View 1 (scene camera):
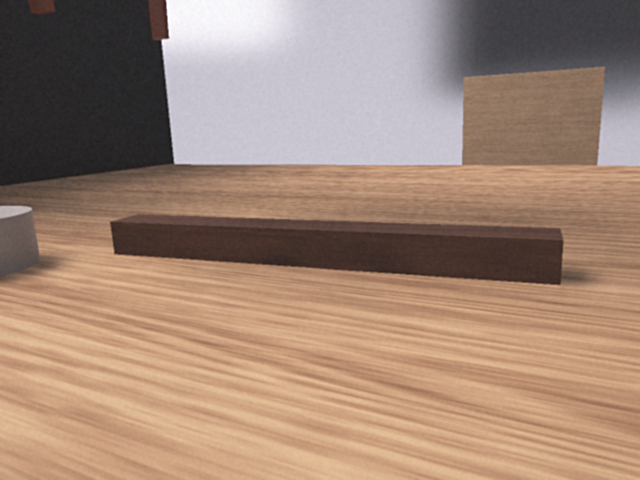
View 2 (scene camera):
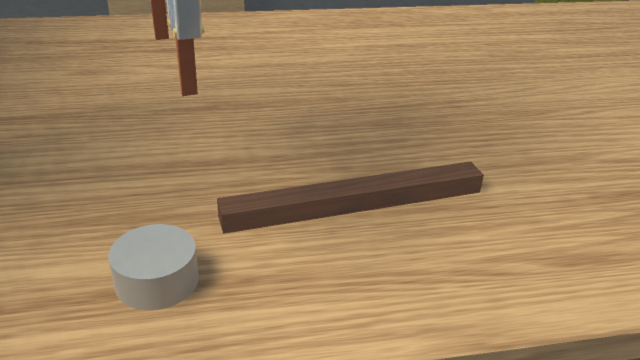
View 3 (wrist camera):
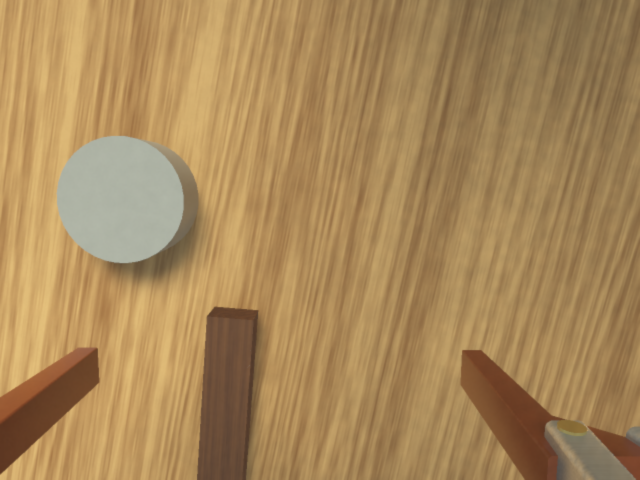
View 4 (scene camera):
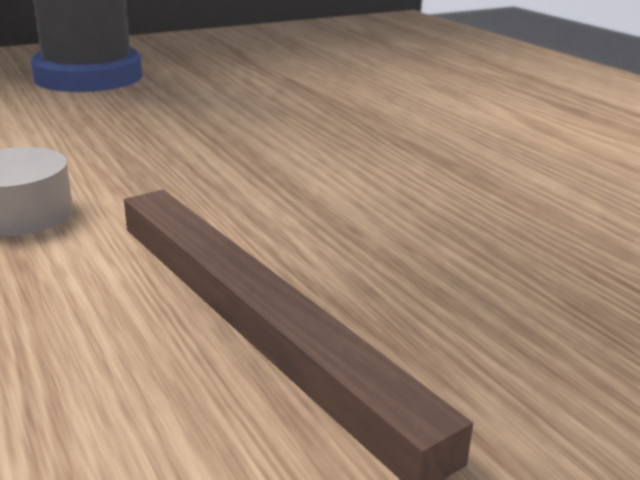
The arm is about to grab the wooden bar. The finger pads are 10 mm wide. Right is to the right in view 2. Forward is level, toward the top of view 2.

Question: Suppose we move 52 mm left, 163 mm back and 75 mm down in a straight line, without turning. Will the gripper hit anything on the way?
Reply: No.
